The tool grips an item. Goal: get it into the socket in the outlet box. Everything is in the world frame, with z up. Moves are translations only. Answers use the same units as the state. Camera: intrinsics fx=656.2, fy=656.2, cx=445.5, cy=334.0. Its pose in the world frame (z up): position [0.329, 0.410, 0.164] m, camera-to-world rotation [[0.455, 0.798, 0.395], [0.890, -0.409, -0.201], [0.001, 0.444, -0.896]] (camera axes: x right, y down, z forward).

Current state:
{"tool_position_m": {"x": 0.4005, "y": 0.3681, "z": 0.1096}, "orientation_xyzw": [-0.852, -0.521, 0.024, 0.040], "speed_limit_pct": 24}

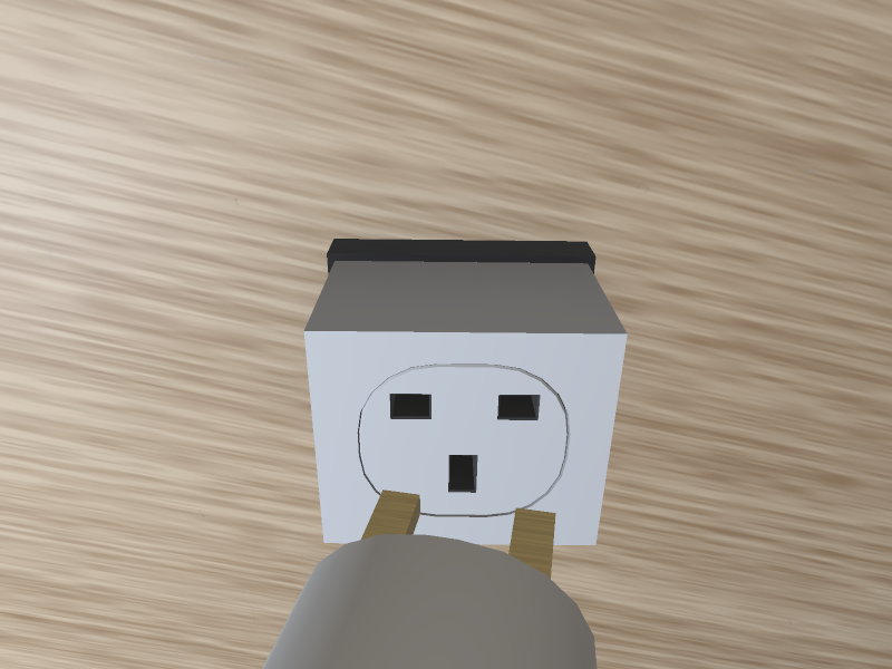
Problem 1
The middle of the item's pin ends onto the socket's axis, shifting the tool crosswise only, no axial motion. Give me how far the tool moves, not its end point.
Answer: {"x": -0.0003, "y": 0.0004, "z": 0.0000}

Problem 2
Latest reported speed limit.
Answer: 24%
